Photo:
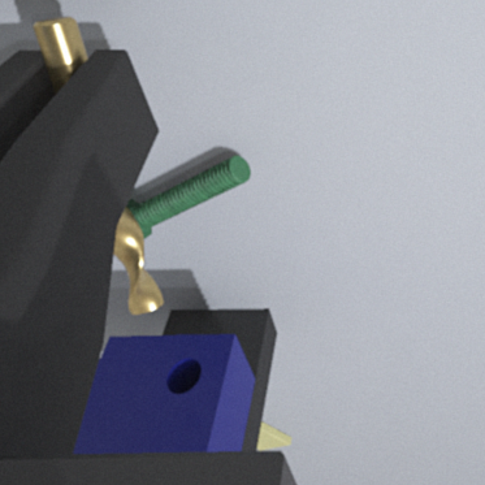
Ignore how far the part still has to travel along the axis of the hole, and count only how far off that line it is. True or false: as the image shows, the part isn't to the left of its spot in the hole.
True
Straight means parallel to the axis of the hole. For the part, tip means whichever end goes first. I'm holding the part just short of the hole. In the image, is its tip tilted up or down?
Down
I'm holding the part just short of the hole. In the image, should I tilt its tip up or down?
Up
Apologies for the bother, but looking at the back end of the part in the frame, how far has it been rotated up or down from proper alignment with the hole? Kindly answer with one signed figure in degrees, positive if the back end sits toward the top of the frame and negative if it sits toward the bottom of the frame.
+20°
